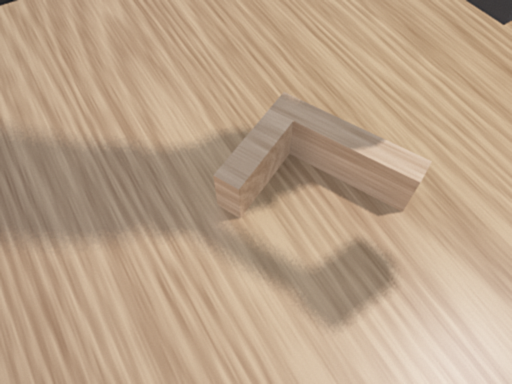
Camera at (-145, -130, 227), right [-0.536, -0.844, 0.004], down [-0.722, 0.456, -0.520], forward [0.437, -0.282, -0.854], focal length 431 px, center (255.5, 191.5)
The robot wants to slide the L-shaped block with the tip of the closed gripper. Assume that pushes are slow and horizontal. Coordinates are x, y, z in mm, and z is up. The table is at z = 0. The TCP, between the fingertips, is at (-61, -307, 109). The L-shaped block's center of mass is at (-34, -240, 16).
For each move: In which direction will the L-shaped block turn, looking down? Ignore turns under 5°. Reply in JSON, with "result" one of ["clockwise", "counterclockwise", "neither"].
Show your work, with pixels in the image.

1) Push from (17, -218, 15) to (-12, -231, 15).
Center of mass: (310, 155)
Path: (234, 117) to (277, 139)
The line of the push goes through the center of mass.
That leaves almost no lever to turn it.
Answer: {"result": "neither"}
